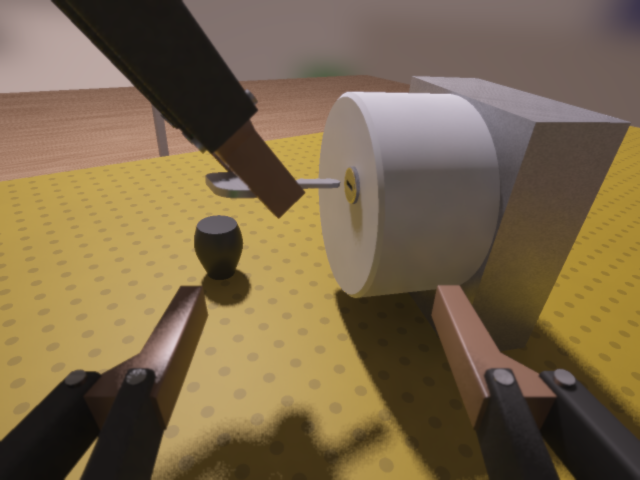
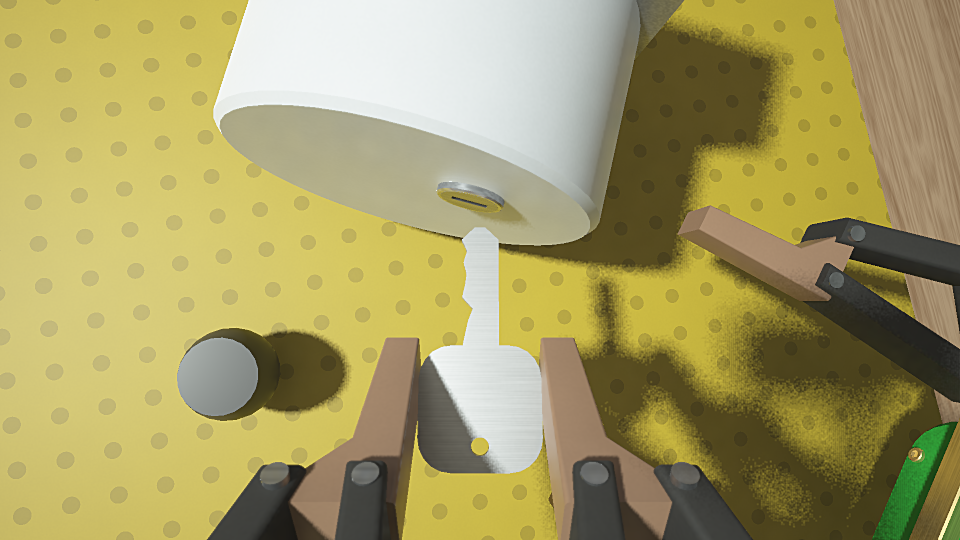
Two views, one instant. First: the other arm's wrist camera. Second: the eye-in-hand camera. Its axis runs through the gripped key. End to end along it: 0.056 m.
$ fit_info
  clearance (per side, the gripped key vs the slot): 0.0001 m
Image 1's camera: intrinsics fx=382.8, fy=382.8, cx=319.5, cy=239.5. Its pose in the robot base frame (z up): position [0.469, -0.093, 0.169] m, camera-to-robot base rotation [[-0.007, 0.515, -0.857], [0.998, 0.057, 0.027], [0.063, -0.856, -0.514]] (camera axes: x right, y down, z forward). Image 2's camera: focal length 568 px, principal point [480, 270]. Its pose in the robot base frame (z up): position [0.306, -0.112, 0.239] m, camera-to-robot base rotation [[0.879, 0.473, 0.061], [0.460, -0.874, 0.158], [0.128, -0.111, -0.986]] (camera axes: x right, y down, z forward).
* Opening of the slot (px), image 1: [349, 185]
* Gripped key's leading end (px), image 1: [338, 183]
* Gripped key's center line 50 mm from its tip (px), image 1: [226, 184]
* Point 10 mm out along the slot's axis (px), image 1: [328, 186]
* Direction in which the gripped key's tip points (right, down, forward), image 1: [0.88, -0.08, 0.47]
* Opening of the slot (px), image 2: [469, 201]
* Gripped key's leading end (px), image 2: [480, 229]
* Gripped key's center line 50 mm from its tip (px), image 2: [480, 442]
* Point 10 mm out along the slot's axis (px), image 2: [459, 240]
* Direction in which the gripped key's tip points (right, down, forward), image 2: [0.00, -0.97, 0.23]
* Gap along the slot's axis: 6.7 mm
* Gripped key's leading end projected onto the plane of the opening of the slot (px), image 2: [486, 203]
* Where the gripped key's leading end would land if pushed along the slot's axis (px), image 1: [352, 182]
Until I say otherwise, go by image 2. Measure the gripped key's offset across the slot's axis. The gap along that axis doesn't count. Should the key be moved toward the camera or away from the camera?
away from the camera
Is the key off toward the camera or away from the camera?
toward the camera
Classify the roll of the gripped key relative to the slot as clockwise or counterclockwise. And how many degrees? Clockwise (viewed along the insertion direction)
Counterclockwise, 8°
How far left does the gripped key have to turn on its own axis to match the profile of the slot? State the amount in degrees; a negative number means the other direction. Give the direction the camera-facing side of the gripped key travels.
-8
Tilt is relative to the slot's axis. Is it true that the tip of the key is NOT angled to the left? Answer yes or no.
no
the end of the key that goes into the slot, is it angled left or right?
left
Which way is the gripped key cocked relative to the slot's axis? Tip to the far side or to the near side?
Far side
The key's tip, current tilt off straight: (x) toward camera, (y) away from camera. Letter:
y
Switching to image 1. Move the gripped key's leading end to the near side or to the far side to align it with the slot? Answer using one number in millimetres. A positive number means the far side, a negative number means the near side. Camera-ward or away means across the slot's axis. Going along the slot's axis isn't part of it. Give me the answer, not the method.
4.9
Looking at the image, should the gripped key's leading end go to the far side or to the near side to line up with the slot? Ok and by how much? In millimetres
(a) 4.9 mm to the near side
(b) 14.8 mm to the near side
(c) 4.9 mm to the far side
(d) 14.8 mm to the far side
c
